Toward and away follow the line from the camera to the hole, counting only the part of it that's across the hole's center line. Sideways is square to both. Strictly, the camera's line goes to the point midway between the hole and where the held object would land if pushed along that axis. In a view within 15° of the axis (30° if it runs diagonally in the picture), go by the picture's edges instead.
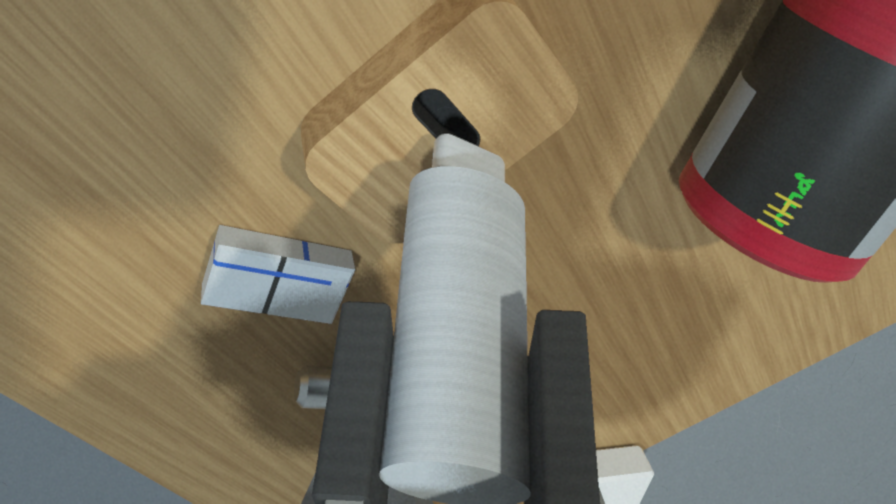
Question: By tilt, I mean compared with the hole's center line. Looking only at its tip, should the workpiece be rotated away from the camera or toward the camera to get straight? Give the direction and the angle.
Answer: Away from the camera, 8°
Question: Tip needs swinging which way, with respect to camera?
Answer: Away from the camera.
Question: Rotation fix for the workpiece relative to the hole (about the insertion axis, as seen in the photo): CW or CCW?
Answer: CW
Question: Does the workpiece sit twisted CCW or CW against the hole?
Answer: It sits twisted 25° CCW.
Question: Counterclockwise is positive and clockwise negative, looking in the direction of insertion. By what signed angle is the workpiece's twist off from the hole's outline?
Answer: +25°
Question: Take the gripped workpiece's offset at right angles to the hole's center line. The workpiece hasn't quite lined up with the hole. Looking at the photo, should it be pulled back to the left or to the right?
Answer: It should be pulled back to the left.
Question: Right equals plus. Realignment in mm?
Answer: -2 mm
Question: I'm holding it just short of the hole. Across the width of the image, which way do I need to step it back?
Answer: To the left.
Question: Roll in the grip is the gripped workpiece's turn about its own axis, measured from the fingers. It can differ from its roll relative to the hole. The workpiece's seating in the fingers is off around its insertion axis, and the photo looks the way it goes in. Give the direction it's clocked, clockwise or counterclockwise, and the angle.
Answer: clockwise, 29°
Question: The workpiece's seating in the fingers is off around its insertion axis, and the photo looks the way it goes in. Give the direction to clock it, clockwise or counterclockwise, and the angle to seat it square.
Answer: counterclockwise, 29°
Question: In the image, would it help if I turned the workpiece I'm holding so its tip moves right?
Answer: No
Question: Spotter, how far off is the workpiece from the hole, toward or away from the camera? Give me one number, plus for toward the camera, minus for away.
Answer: -4 mm
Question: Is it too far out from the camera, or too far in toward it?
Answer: Too far out from the camera, 4 mm.
